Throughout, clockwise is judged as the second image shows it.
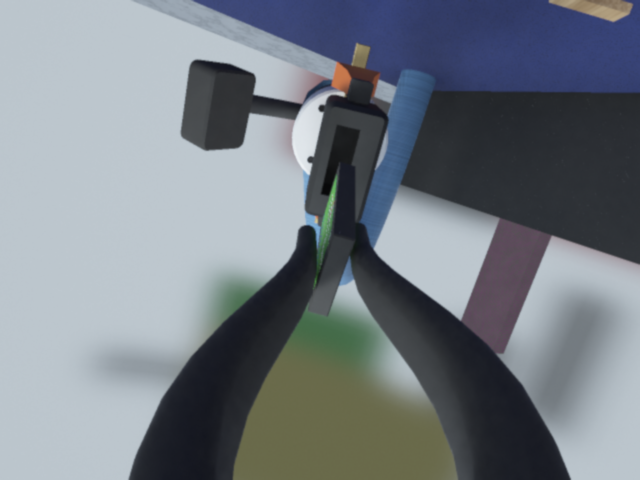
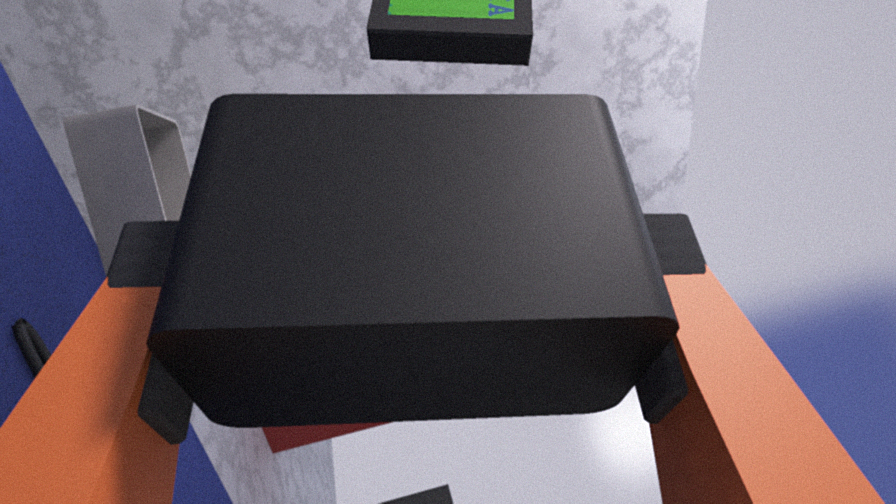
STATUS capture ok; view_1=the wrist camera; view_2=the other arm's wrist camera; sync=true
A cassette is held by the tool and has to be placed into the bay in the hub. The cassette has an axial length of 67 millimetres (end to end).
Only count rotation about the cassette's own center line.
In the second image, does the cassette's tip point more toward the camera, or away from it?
Toward

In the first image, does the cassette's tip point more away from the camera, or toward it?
Away

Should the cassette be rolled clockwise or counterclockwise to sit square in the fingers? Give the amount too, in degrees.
Clockwise, 18°
